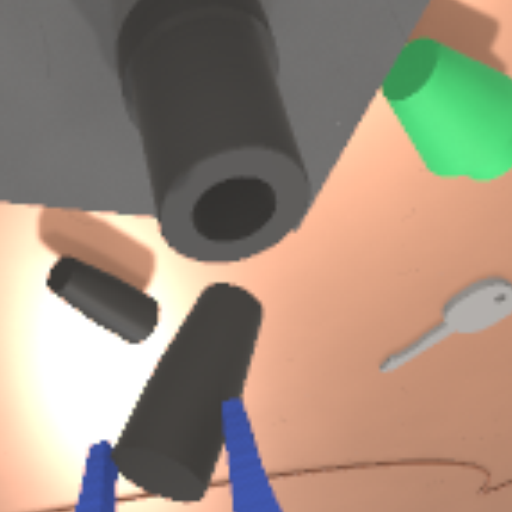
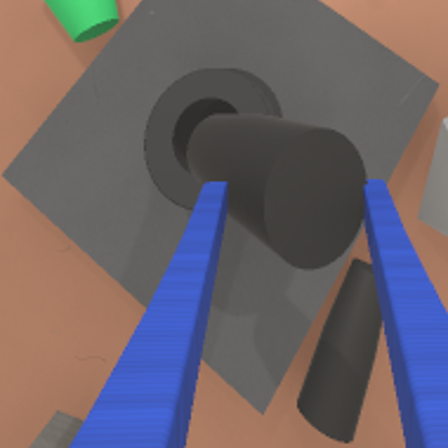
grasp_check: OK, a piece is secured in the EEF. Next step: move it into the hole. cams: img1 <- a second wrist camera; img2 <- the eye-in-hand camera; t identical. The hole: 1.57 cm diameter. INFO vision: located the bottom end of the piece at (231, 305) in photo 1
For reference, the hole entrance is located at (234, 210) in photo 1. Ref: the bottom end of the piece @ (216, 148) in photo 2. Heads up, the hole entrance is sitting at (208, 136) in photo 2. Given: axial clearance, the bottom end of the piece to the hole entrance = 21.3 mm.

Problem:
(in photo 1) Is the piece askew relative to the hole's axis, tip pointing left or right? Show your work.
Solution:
Tip at (231, 305)
30 mm back along its center line: (168, 451)
If it were straight, that would be at (268, 456)
The difference has a component of 96.0 px left
At about 6.39 px/mm, that's 96.0 / 6.39 = 15.0 mm
Its rear end leans asin(15.0 / 30) = 30° that way, so its tip points right
Answer: Right
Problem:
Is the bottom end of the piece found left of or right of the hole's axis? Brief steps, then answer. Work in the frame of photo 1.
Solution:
Tip at (231, 305), hole at (234, 210)
Gap along the axis ≈ 21.3 mm
Pushed straight in, it lands at (209, 215)
Its miss has a component of 24.8 px left
Scale that way ≈ 5.56 px/mm
Offset = 24.8 / 5.56 = 4.5 mm
Answer: Left
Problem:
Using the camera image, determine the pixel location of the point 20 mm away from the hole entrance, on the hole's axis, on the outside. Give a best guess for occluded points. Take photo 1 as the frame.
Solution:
(256, 294)
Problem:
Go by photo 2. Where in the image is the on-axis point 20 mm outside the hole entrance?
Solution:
(194, 142)
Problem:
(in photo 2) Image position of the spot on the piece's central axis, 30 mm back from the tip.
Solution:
(300, 187)
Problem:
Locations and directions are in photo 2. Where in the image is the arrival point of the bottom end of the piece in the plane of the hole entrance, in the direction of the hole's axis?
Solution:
(228, 141)
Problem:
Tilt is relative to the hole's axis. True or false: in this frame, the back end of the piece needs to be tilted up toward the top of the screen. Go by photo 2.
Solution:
True
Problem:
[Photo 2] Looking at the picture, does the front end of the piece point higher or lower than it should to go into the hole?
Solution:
higher
